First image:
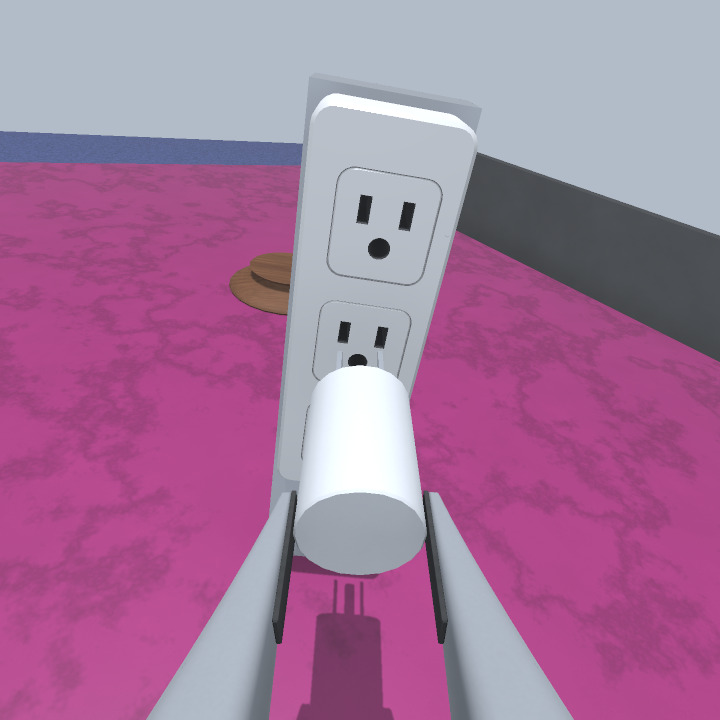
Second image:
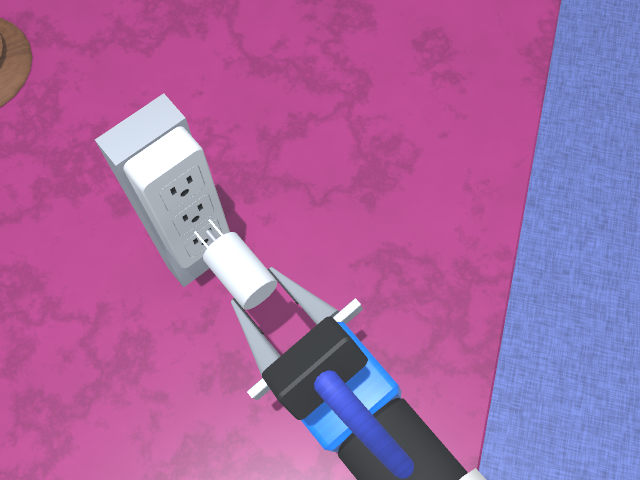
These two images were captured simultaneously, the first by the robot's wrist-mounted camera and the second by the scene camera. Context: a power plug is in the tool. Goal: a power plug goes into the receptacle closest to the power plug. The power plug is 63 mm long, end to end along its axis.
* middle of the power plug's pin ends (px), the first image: (359, 371)
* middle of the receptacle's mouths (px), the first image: (360, 347)
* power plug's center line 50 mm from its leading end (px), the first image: (359, 489)
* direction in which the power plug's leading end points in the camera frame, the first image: [0.00, -0.55, 0.84]
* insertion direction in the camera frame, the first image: [0.00, -0.54, 0.84]
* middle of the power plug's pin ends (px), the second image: (204, 228)
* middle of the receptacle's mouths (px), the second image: (194, 215)
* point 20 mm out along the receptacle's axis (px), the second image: (211, 235)
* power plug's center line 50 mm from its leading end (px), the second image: (248, 280)
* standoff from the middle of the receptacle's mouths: 12 mm
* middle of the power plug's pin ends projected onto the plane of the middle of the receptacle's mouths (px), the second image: (194, 216)
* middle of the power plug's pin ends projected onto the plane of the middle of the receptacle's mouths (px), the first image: (360, 352)
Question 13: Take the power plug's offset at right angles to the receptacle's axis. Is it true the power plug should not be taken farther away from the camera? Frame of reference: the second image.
Yes
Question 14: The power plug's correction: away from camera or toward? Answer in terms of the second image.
Toward the camera.
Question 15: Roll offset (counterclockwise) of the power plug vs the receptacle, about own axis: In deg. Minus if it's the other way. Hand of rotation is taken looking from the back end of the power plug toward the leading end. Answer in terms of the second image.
9
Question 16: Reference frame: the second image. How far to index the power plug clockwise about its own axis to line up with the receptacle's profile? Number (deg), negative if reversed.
9
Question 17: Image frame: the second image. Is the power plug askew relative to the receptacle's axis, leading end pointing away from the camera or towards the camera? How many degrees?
0°
